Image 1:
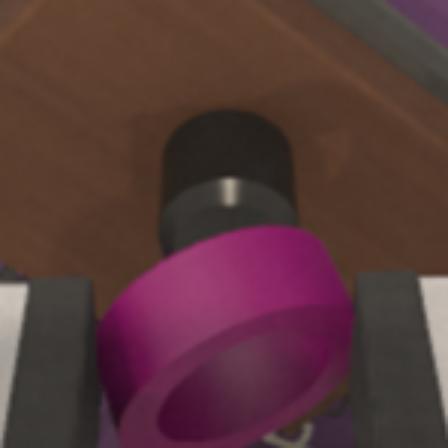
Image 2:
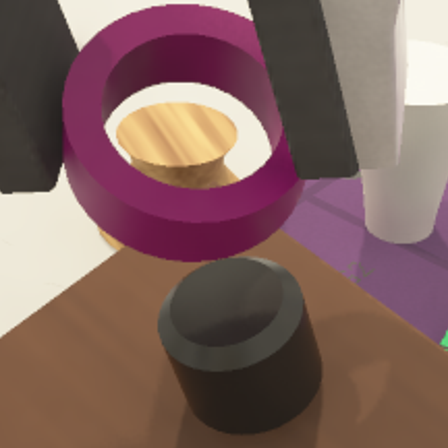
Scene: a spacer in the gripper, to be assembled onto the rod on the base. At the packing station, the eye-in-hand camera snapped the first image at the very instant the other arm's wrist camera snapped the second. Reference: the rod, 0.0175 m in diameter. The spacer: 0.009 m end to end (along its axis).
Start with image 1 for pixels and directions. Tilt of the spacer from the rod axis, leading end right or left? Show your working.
Leading end at (212, 305)
10 mm back along its center line: (247, 392)
If it were straight, that would be at (212, 385)
The difference has a component of 35.4 px right
At about 9.97 px/mm, that's 35.4 / 9.97 = 3.6 mm
Its tail end leans asin(3.6 / 10) = 21° that way, so its leading end points left
=> left
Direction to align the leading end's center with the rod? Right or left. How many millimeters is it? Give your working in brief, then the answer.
Leading end at (212, 305), rod at (229, 246)
Gap along the axis ≈ 16.2 mm
Pushed straight on, it lands at (212, 196)
Its miss has a component of 16.2 px left
Scale that way ≈ 8.33 px/mm
Offset = 16.2 / 8.33 = 1.9 mm
=> right, 1.9 mm
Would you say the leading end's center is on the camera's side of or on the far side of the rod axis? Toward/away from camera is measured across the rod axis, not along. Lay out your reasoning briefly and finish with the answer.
Image 1: leading end at (212, 305), rod at (229, 246)
Image 2: leading end at (186, 154), rod at (226, 301)
Let g be the gap along the axis, d the offset away from image 1's camera, and s the offset to the right in image 1
s ≈ -1.9 mm
In image 1 it looks 6.0 mm out along the axis: 0.71 g + 0.7 d + 0.01 s = 6.0
In image 2 it looks 16.9 mm out along the axis: 0.67 g - 0.68 d - 0.3 s = 16.9
Solving: g = 16.3 mm, d = -7.9 mm
=> camera's side
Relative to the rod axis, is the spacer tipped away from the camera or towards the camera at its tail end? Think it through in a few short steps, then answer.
If it were straight, the spacer would be seen about 48° from end-on
It's seen about 63° from end-on
Its tail end leans 63 - 48 = 15° away from the camera, so its leading end points towards the camera
=> away
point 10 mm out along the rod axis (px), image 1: (230, 311)
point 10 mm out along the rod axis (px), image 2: (205, 244)
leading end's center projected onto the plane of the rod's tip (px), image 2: (220, 251)
